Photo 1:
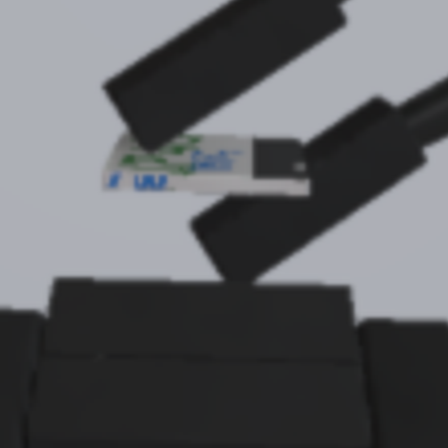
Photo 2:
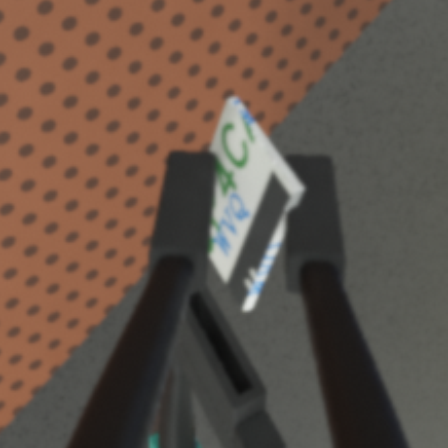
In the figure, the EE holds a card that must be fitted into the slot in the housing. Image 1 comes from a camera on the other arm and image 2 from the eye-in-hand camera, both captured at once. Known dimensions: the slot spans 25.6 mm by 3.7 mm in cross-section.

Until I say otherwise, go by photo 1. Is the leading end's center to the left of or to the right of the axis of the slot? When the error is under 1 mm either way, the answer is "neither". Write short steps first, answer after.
Leading end at (204, 184), slot at (201, 316)
Gap along the axis ≈ 29.0 mm
Pushed straight in, it lands at (201, 315)
Its miss has a component of 0.0 px to the right
Scale that way ≈ 9.96 px/mm
Offset = 0.0 / 9.96 = 0.0 mm
Answer: neither
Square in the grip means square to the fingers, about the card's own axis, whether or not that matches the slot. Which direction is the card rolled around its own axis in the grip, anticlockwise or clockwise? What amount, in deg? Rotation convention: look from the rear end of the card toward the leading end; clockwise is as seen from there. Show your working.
Across its leading end, its midline runs from (101, 180) to (307, 187)
Square in the fingers, that would run from (115, 234) to (293, 133)
So it's rolled about 32° anticlockwise
Answer: 32° anticlockwise
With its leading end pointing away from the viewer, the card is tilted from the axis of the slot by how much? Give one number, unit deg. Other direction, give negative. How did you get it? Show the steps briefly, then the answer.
Leading end at (204, 184)
30 mm back along its center line: (210, 144)
If it were straight, that would be at (206, 81)
The difference has a component of 58.5 px away from the viewer
At about 6.88 px/mm, that's 58.5 / 6.88 = 8.5 mm
Its rear end leans asin(8.5 / 30) = 16° that way, so its leading end points toward the viewer
Answer: -16
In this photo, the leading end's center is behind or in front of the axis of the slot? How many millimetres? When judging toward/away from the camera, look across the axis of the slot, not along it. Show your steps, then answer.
Photo 1: leading end at (204, 184), slot at (201, 316)
Photo 2: leading end at (217, 260), slot at (217, 340)
Let g be the gap along the axis, d the offset away from photo 1's camera, and s the offset to the right in photo 1
s ≈ 0.0 mm
In photo 1 it looks 14.9 mm out along the axis: 0.51 g - 0.86 d = 14.9
In photo 2 it looks 14.5 mm out along the axis: 0.5 g + 0.4 d - 0.77 s = 14.5
Solving: g = 29.1 mm, d = -0.1 mm
Answer: 0.1 mm in front
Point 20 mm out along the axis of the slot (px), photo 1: (203, 221)
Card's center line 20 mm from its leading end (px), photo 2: (245, 188)
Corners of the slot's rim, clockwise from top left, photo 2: (184, 297), (199, 290), (253, 387), (238, 396)
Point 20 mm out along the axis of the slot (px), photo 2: (217, 287)
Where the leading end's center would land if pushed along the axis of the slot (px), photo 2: (217, 340)
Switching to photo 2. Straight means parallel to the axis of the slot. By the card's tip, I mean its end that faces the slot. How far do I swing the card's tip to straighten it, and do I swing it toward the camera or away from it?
7°, away from the camera
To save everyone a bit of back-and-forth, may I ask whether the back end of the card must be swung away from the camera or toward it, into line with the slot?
Toward
